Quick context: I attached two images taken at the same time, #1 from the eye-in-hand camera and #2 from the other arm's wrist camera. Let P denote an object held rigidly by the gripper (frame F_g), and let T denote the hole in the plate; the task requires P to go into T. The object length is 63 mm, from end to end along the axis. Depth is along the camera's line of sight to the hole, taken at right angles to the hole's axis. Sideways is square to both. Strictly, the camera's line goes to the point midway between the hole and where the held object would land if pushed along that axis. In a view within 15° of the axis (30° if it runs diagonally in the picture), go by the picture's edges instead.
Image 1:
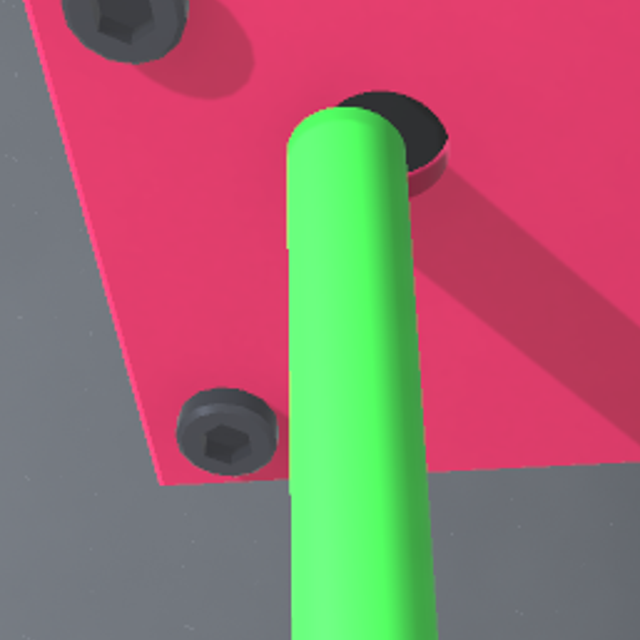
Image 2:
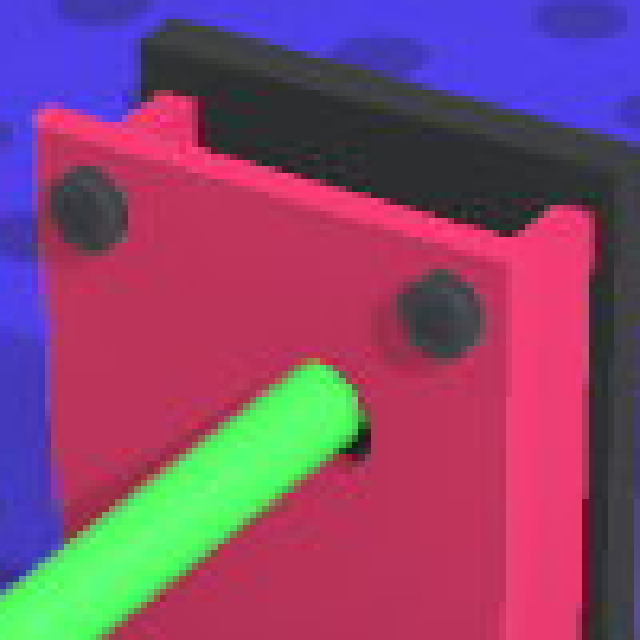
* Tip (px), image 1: [346, 154]
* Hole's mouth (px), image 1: [384, 147]
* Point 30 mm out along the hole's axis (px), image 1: [364, 527]
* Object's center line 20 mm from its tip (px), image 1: [356, 413]
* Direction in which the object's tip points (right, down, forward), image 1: [-0.13, -0.79, 0.60]
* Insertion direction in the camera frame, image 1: [-0.07, -0.74, 0.67]
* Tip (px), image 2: [324, 403]
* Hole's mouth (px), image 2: [328, 426]
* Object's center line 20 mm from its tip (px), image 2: [153, 536]
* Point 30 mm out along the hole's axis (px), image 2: [94, 618]
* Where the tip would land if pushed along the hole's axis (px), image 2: [327, 400]
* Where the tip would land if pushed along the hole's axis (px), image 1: [347, 149]
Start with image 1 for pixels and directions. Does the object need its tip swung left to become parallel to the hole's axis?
No
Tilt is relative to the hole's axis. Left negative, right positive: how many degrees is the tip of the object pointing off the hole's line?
-4°
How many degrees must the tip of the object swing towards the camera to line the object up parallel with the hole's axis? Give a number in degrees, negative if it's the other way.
-4
